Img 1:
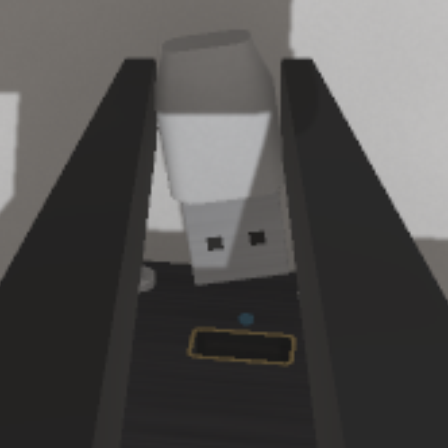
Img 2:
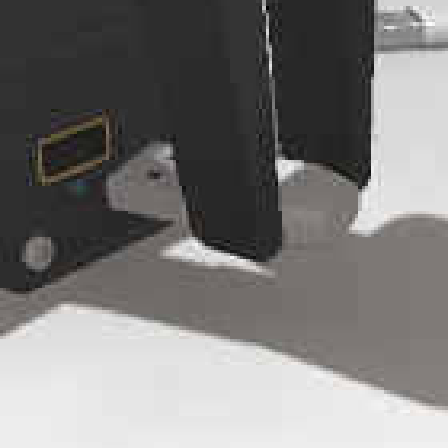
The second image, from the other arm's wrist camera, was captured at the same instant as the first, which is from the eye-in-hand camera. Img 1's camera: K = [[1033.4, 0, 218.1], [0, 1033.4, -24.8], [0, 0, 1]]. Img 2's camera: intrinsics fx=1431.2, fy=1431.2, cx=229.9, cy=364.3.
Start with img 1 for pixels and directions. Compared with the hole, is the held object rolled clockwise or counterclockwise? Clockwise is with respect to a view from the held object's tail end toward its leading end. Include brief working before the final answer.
Across its leading end, its midline runs from [195, 276] to [288, 264]
Matched to the hole, that would run from [196, 273] to [288, 268]
So it's rolled about 7° counterclockwise
Answer: counterclockwise

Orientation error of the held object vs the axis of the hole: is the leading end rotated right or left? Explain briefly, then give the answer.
Leading end at [242, 270]
30 mm back along its center line: [208, 52]
If it were straight, that would be at [243, 51]
The difference has a component of 35.9 px left
At about 8.39 px/mm, that's 35.9 / 8.39 = 4.3 mm
Its tail end leans asin(4.3 / 30) = 8° that way, so its leading end points right
Answer: right

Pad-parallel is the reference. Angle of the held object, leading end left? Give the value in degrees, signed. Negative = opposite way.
-8
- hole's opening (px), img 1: [241, 346]
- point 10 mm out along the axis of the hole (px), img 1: [242, 279]
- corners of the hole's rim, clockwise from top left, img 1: [196, 329], [292, 337], [289, 363], [190, 354]
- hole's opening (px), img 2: [74, 150]
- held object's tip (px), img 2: [131, 174]
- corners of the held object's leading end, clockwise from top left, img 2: [104, 178], [153, 140], [157, 170], [108, 208]
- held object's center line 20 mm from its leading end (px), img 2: [261, 199]
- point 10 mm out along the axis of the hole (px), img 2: [128, 164]
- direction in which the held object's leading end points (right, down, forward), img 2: [-0.86, -0.23, 0.46]
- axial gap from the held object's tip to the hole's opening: 10.4 mm
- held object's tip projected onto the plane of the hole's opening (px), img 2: [76, 158]
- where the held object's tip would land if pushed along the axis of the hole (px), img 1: [241, 339]
